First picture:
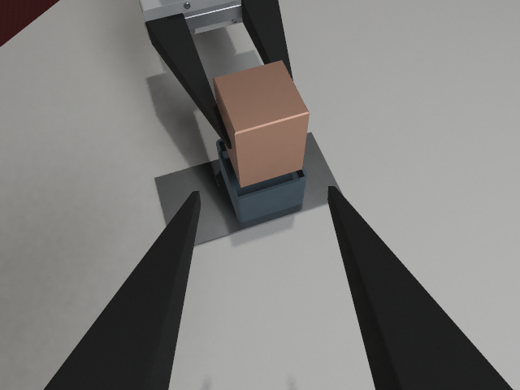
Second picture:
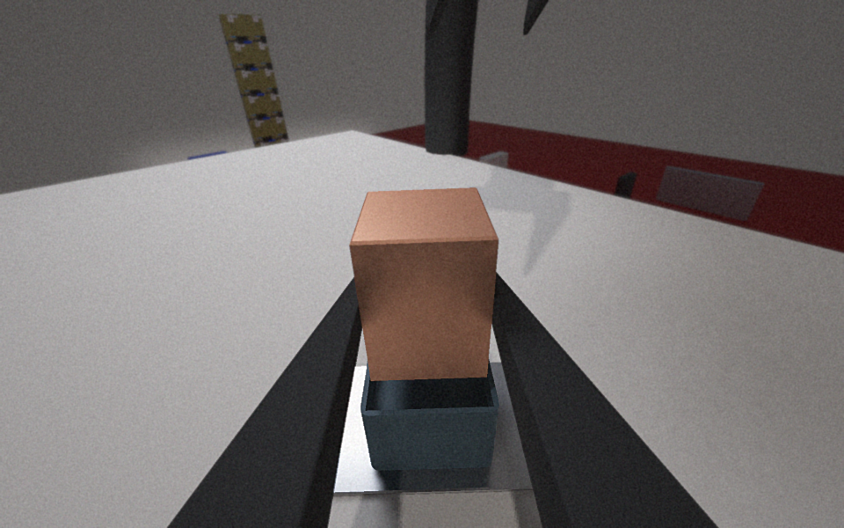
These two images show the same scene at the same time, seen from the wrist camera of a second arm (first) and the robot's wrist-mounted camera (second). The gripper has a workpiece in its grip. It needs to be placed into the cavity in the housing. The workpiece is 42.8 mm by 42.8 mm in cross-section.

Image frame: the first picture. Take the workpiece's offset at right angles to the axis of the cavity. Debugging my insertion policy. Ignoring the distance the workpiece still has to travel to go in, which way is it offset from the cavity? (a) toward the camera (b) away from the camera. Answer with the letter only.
a
